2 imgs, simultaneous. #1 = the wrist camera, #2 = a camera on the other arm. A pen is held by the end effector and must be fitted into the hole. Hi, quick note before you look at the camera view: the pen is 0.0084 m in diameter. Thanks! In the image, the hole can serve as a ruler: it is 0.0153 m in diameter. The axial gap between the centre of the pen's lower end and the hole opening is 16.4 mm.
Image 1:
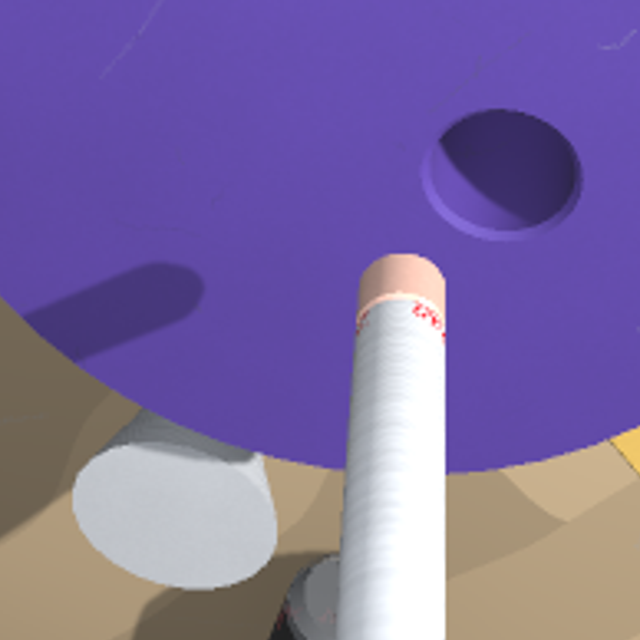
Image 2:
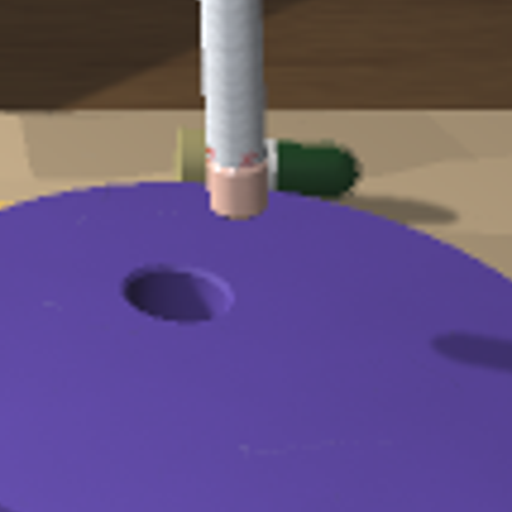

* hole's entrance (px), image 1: (501, 177)
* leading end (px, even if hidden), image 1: (402, 284)
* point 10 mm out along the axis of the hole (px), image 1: (493, 235)
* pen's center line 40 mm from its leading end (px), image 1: (391, 570)
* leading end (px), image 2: (239, 209)
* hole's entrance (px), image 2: (177, 292)
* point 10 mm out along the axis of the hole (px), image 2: (182, 232)
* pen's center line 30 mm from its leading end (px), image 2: (231, 15)
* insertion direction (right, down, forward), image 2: [-0.05, 0.95, 0.31]
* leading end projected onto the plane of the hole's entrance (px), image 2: (229, 309)
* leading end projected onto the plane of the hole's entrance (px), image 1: (423, 185)

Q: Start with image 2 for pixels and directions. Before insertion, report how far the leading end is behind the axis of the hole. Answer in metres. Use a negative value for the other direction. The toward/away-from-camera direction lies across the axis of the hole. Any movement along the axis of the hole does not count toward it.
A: -0.0031

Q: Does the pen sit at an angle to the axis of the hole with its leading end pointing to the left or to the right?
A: right

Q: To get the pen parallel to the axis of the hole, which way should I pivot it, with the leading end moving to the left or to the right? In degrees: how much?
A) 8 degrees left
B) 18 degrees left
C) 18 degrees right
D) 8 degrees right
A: A

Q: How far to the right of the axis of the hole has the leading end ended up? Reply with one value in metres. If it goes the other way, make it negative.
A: 0.0079

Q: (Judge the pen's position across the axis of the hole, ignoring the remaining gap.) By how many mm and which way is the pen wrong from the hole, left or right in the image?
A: 7.9 mm right

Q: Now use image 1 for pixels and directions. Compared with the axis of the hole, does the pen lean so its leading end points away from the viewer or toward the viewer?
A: away

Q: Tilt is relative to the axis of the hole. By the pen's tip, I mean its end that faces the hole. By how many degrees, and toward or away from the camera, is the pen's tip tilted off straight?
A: 6 degrees, away from the camera.
